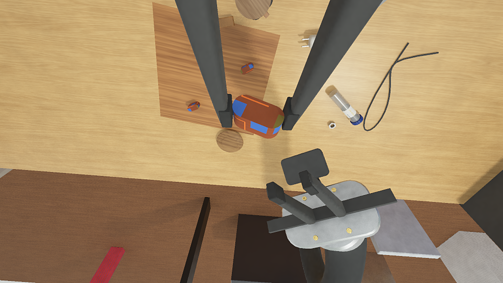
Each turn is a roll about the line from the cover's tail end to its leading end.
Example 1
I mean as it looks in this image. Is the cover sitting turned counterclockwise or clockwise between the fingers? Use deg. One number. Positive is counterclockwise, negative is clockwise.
-21

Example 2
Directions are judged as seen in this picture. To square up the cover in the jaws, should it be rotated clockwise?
No
